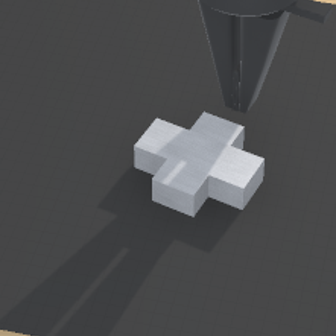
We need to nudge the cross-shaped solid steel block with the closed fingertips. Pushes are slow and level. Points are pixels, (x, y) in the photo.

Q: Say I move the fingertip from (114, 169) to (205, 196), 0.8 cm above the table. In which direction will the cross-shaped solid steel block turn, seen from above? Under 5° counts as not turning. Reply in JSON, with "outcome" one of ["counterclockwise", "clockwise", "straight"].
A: {"outcome": "counterclockwise"}
